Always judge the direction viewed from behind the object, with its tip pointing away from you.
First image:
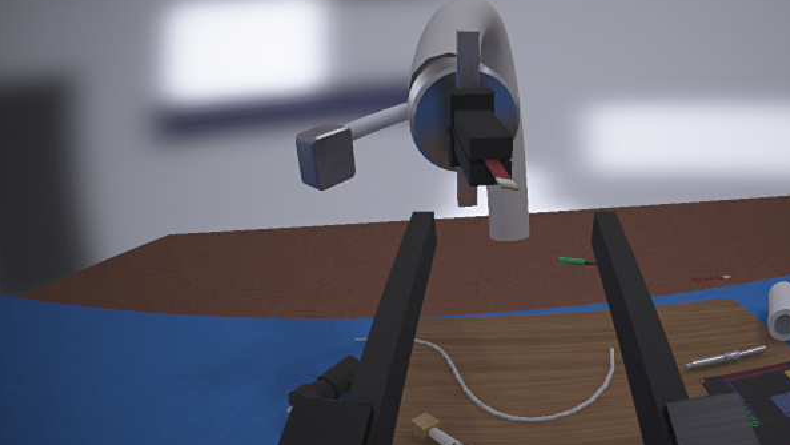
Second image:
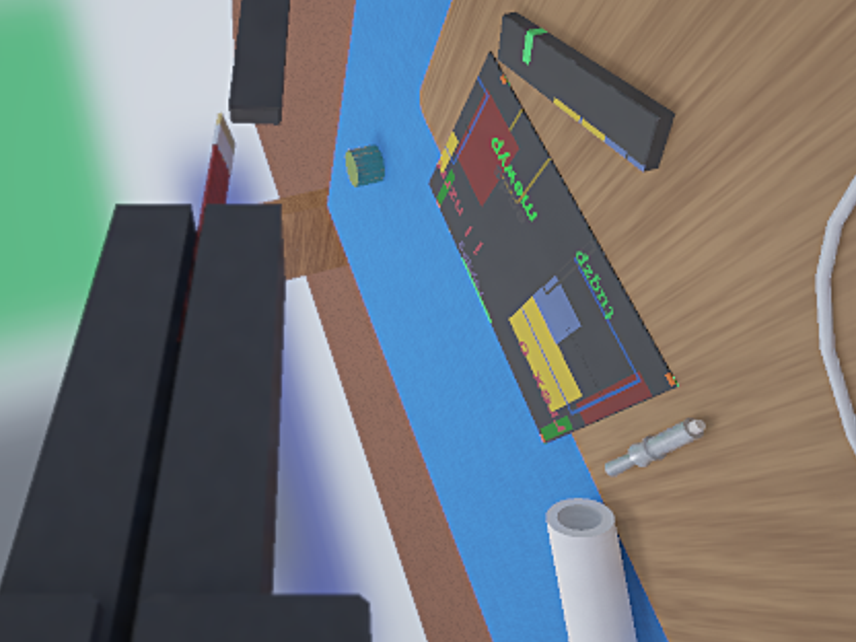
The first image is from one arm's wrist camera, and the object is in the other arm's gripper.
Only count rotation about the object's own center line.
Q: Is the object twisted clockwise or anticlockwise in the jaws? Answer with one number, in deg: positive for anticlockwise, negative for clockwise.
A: 14
